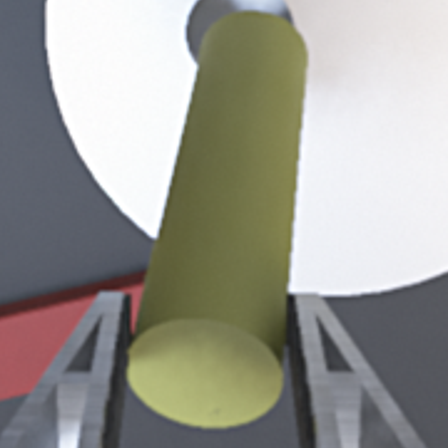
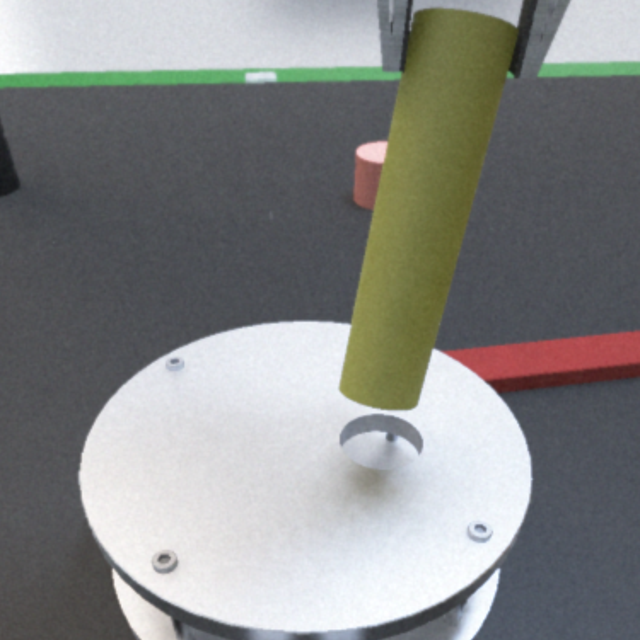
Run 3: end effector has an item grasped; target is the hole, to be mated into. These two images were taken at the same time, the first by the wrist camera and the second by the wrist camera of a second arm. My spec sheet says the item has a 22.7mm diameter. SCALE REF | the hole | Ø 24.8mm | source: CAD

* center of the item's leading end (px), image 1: [254, 56]
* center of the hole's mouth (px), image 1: [239, 33]
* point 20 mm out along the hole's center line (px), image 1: [244, 56]
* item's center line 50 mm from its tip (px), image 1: [229, 213]
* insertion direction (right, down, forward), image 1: [-0.03, -0.25, 0.97]
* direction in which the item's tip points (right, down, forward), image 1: [0.12, -0.53, 0.84]
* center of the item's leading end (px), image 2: [378, 395]
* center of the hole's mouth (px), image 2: [381, 440]
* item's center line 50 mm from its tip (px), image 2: [423, 201]
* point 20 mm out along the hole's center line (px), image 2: [387, 385]
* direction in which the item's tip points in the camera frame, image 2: [-0.16, 0.87, 0.46]
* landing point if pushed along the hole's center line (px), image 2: [373, 437]
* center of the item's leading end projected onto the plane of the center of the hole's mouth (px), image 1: [249, 38]
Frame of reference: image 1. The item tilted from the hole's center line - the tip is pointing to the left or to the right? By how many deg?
right, 8°
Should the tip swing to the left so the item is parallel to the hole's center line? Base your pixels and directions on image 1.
yes
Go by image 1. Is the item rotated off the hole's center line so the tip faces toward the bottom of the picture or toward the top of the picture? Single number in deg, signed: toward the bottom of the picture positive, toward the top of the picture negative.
-18
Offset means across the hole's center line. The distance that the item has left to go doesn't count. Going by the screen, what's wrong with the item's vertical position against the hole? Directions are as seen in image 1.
It's low
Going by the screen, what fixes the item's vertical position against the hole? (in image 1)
Bring it higher
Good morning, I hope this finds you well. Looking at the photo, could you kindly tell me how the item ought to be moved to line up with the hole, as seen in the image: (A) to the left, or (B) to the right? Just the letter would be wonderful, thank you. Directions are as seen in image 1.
A
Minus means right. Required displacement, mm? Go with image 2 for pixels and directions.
-2.3 mm
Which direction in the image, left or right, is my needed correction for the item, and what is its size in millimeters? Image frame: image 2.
Right, 2.3 mm
